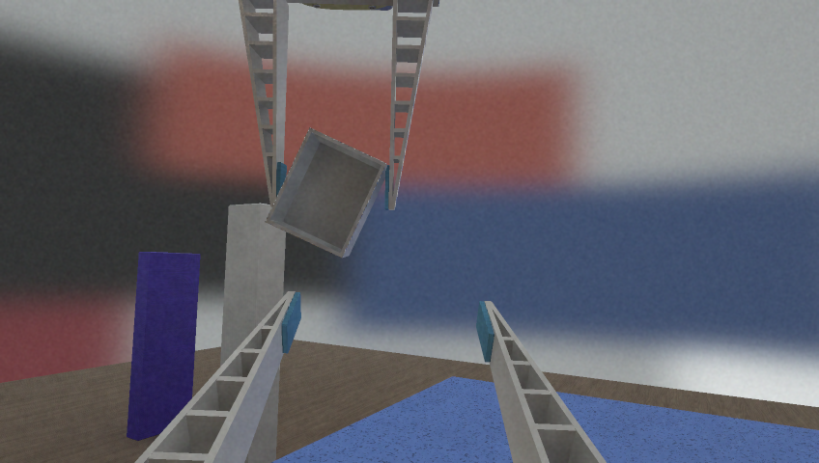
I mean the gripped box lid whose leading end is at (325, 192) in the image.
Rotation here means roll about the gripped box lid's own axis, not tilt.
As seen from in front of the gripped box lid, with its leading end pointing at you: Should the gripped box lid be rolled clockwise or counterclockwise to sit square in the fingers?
counterclockwise
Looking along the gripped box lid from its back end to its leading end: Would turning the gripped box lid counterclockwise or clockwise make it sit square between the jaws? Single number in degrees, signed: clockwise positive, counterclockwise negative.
24
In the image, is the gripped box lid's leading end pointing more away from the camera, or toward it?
toward
